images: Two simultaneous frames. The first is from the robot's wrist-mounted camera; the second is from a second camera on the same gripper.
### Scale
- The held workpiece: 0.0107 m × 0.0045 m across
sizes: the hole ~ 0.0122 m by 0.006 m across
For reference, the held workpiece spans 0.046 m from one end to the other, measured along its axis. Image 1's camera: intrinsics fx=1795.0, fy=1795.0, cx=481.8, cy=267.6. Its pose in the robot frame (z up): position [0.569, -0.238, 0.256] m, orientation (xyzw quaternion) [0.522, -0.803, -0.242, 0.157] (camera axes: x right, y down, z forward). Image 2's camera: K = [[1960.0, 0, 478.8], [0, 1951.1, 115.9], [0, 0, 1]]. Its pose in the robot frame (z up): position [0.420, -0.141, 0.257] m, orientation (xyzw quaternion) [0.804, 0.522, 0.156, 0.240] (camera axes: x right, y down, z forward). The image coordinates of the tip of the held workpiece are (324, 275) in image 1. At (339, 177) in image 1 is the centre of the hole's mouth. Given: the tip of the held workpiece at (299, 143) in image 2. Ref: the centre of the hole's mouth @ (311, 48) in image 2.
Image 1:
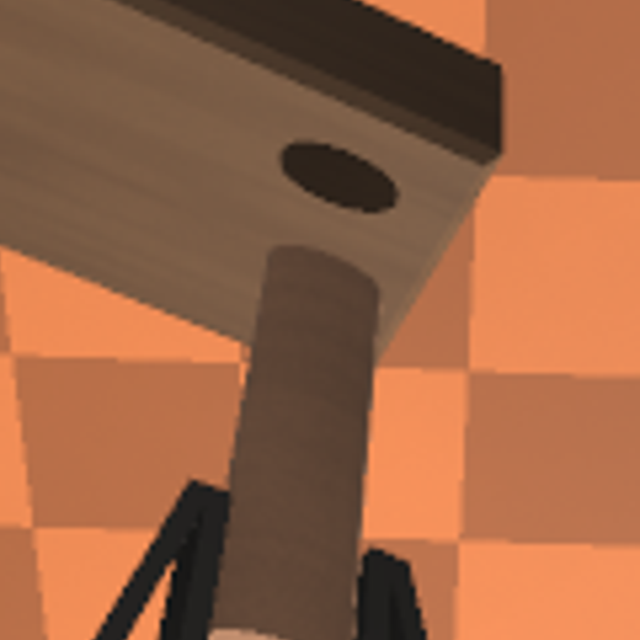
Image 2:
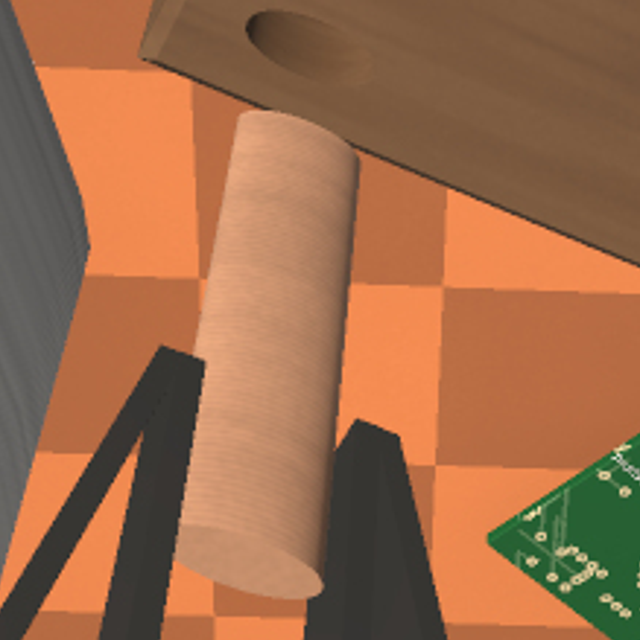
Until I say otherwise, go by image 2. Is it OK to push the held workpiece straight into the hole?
No. Move the held workpiece 0.6 mm away from the camera. Then slide it straight in.

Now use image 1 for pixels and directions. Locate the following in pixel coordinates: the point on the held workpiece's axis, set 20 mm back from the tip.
(306, 418)

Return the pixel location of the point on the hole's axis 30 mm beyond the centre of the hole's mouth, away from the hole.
(314, 368)

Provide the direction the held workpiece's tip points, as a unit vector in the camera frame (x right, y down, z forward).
[0.00, -0.55, 0.83]

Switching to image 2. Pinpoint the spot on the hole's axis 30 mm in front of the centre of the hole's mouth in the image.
(282, 257)

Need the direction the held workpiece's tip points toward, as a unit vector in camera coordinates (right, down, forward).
[0.00, -0.55, 0.84]

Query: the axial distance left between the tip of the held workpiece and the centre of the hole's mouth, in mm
15.7

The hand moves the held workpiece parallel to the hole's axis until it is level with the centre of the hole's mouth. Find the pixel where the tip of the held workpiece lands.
(313, 42)

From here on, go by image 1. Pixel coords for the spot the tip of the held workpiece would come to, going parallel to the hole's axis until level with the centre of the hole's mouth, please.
(337, 183)
